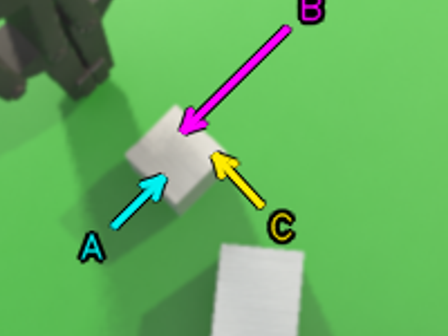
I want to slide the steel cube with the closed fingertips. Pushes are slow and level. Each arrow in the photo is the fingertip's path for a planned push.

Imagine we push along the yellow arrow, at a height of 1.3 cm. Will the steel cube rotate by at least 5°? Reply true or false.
true
